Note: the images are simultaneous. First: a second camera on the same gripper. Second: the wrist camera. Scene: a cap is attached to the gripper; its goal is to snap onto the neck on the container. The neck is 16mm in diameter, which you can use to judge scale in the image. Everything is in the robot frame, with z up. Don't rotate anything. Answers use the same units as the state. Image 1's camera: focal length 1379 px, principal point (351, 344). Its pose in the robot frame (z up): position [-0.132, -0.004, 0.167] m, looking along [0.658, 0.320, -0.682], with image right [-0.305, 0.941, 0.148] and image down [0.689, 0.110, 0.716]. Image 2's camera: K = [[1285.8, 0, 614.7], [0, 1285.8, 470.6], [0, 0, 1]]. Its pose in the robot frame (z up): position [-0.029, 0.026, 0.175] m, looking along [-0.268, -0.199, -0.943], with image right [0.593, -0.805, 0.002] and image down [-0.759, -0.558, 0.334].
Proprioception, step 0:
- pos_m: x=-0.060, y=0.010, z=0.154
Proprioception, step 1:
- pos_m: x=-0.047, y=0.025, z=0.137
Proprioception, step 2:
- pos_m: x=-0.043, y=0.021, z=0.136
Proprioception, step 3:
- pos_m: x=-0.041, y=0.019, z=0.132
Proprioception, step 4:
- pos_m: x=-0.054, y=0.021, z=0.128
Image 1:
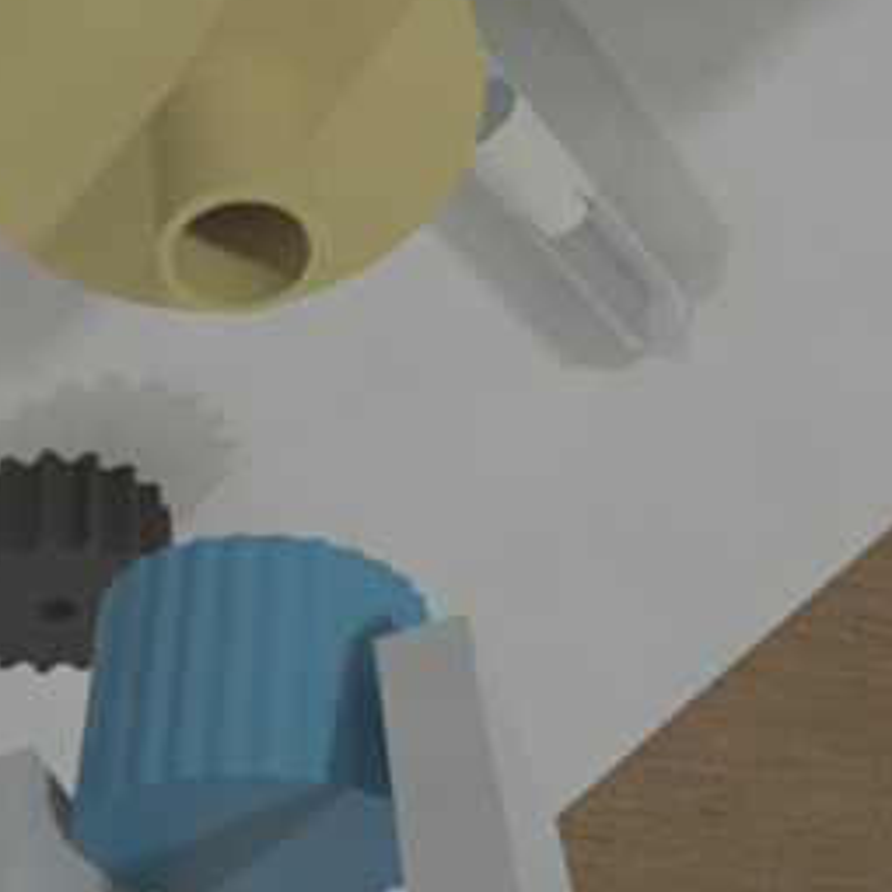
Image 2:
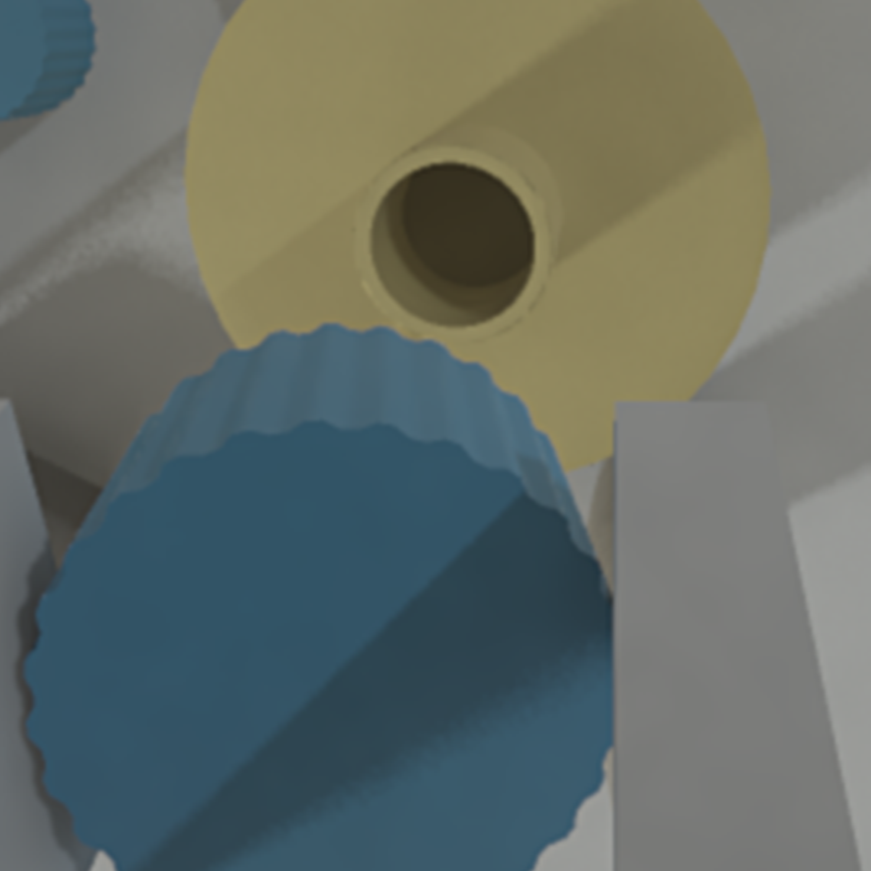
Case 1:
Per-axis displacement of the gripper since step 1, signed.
x=-0.007, y=-0.004, z=-0.009
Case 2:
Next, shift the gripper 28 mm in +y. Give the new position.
x=-0.054, y=0.049, z=0.128
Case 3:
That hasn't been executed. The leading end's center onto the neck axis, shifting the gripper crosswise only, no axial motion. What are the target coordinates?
x=-0.048, y=0.025, z=0.128
